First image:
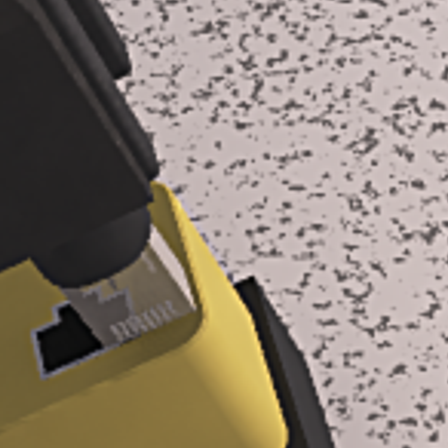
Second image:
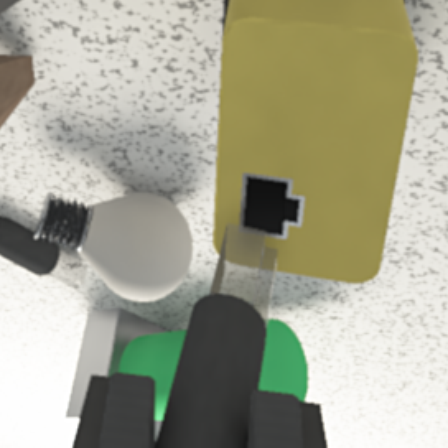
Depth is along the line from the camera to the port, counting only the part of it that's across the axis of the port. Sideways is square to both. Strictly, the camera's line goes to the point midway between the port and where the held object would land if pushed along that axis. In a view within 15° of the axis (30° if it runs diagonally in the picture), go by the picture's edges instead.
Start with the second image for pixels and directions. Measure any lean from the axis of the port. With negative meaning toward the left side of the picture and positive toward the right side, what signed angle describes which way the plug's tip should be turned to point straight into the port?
-5°

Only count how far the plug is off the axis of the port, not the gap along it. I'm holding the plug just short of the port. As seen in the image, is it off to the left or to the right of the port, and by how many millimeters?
To the left, 2.8 mm

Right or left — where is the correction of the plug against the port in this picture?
Right

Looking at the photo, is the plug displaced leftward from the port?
Yes

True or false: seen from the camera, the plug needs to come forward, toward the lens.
True

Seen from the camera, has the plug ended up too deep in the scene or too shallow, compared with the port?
Too deep
